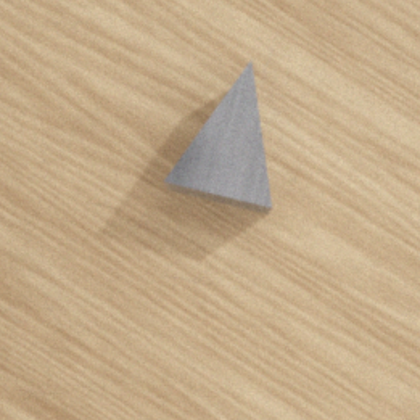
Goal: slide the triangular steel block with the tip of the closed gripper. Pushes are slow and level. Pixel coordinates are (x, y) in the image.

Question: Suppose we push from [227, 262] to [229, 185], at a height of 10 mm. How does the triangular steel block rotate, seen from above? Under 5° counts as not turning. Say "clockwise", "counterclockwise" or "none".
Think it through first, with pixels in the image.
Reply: In the image, it goes mostly up.
The center of mass is at [228, 154].
The push's line passes through the center of mass.
Pushing up, through the center of mass, slides it with almost no turn.
Answer: none
